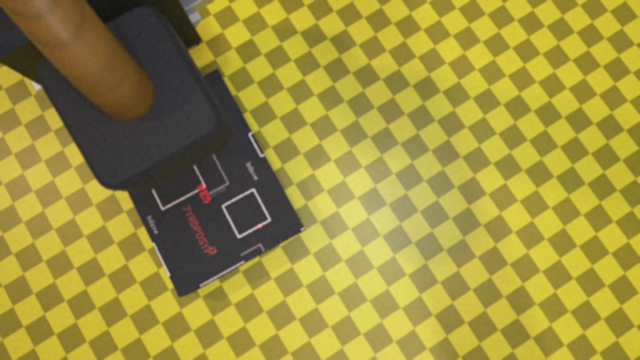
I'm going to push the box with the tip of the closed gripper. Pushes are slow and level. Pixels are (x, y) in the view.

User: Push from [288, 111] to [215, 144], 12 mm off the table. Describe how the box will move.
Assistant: It slides, and turns counterclockwise by about 15° (seen from above).
